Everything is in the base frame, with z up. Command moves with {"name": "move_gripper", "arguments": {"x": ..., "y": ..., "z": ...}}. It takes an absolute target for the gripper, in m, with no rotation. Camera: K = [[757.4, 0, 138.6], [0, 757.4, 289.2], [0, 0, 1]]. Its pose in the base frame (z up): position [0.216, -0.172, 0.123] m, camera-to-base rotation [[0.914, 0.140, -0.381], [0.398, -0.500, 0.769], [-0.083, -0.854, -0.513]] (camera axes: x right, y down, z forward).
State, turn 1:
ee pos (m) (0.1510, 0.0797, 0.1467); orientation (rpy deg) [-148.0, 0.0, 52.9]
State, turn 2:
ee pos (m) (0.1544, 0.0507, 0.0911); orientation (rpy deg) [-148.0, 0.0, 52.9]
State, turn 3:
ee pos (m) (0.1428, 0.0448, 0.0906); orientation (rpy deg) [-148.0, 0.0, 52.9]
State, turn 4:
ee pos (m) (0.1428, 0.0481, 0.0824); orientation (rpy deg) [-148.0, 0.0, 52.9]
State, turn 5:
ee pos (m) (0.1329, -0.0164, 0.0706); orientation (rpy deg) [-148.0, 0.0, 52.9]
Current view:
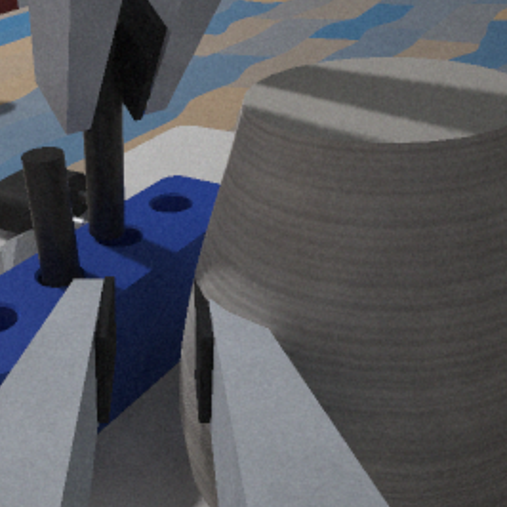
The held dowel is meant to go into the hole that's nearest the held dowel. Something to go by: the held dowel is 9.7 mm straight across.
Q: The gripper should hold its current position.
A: {"name": "move_gripper", "arguments": {"x": 0.1329, "y": -0.0164, "z": 0.0706}}
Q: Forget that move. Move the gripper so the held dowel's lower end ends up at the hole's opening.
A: {"name": "move_gripper", "arguments": {"x": 0.1364, "y": -0.0155, "z": 0.0689}}
